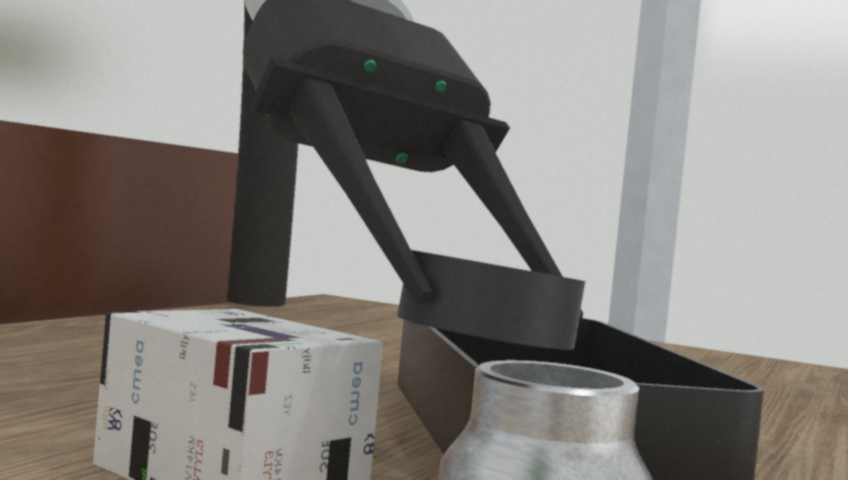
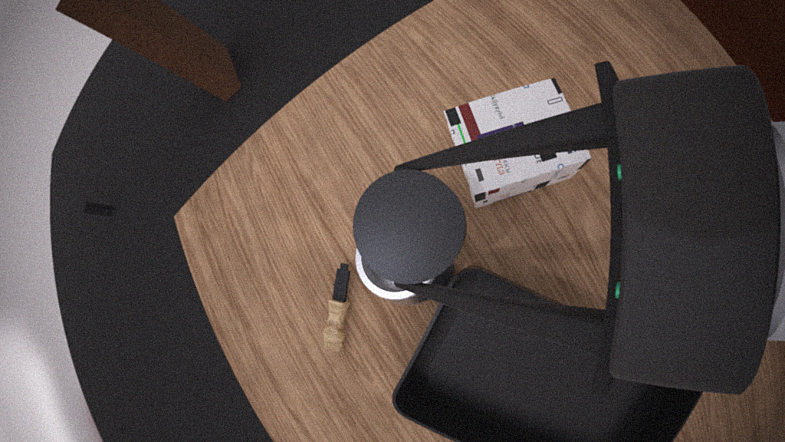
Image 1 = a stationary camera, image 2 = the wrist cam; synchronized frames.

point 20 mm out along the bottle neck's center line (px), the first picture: (562, 314)
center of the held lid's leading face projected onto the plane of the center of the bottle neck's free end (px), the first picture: (481, 366)
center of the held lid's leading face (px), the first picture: (484, 332)

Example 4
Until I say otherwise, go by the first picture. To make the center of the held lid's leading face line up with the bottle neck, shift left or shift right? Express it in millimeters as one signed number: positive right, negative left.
25.0

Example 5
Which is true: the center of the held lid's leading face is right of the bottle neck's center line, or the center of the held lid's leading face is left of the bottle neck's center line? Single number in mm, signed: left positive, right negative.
25.0

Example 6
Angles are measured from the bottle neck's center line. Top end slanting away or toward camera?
away

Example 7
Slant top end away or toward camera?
toward
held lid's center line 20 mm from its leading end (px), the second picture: (407, 226)
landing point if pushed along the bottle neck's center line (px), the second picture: (419, 227)
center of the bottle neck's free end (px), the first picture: (556, 375)
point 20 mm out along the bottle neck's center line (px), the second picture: (383, 258)
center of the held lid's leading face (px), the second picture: (415, 226)
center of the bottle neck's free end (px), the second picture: (393, 257)

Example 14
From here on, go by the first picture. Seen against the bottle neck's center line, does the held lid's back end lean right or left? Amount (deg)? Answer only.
right, 4 deg

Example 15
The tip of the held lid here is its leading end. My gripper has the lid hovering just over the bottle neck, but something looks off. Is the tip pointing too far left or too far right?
Too far left.
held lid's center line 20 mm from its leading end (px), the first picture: (495, 272)
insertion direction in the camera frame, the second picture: [0.28, 0.10, 0.95]

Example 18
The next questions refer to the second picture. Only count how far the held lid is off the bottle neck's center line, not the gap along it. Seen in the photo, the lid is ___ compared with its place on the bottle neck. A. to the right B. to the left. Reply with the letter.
A

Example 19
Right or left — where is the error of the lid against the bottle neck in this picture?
Right
